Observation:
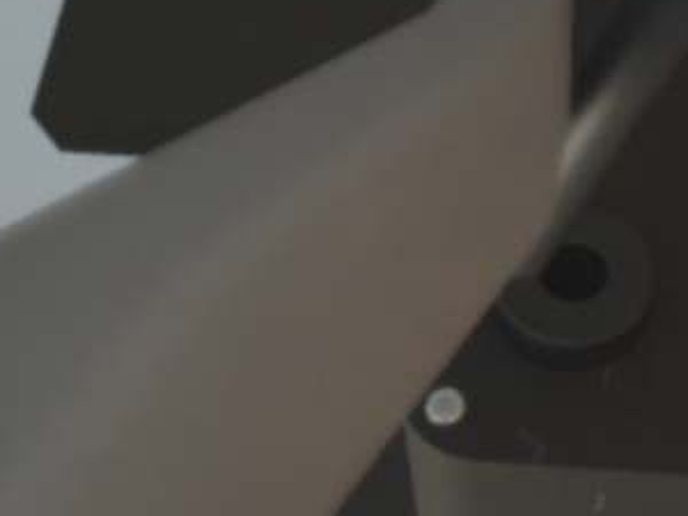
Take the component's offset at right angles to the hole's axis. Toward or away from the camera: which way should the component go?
Away from the camera
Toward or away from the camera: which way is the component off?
Toward the camera
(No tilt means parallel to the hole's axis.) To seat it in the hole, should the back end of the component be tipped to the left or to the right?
left
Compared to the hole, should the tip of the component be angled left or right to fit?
Right.
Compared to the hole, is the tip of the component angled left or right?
Left.
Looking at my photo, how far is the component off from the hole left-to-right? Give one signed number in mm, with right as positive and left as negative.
-5.8 mm
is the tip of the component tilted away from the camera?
yes
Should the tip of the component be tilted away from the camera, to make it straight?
No
